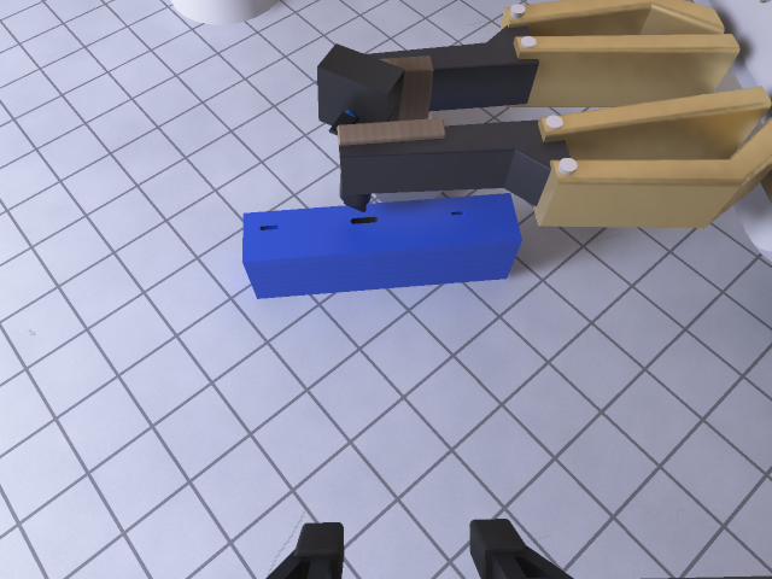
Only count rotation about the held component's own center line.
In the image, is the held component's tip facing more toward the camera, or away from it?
Away
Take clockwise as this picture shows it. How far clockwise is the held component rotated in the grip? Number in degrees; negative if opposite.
30.9
